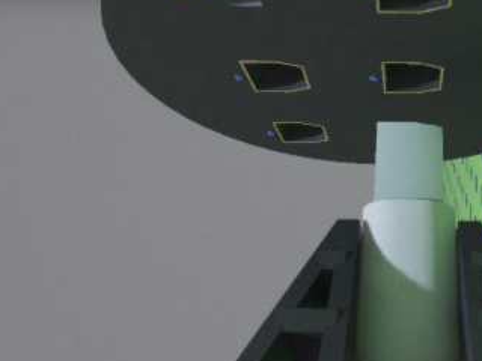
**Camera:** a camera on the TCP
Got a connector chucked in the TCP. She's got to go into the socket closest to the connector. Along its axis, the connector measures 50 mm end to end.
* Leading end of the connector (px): (410, 135)
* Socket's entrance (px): (412, 78)
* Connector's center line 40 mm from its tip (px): (408, 331)
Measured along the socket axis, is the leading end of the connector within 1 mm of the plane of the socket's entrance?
No
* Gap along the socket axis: 20 mm
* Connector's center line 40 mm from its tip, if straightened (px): (408, 332)
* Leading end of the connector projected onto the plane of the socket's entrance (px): (410, 61)
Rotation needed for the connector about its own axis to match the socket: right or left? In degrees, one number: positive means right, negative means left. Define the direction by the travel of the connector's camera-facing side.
0
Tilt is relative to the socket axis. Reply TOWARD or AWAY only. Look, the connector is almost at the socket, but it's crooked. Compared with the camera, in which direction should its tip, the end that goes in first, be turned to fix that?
TOWARD
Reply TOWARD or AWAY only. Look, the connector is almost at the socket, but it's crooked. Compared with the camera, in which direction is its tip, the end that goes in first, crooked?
AWAY
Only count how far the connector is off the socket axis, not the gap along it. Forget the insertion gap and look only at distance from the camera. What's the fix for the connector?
Move it away from the camera.
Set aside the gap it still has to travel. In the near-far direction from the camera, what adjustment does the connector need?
Move it farther from the camera.
